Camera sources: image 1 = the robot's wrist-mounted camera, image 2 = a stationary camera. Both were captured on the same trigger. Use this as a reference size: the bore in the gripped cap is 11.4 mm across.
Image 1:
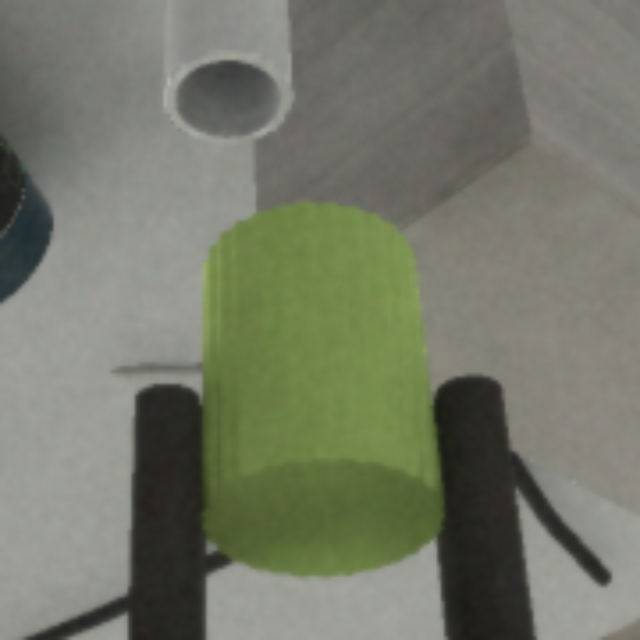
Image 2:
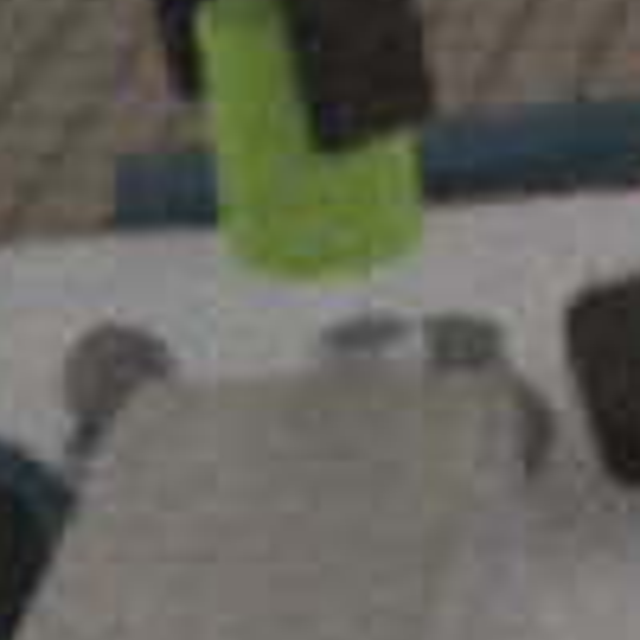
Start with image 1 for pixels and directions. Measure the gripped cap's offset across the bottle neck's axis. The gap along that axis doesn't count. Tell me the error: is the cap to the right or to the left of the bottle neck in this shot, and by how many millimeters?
To the right, 6.1 millimeters
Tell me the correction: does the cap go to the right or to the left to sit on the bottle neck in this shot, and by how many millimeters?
To the left, 6.1 millimeters
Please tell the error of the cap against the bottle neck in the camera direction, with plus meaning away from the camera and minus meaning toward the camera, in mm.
+7.1 mm
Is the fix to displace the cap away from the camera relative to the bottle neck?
No
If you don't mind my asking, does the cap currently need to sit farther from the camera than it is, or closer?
closer
